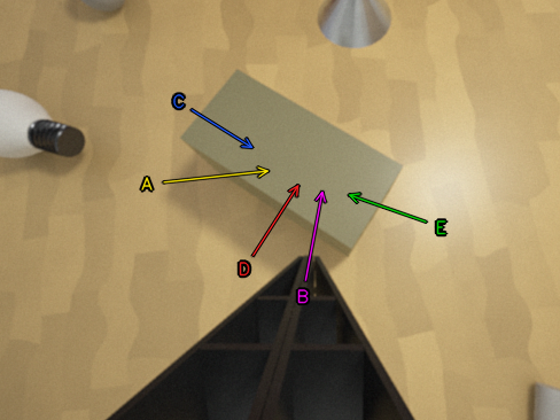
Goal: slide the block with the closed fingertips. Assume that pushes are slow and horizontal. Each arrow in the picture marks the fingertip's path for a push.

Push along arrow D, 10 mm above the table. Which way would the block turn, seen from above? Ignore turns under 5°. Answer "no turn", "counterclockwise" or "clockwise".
no turn
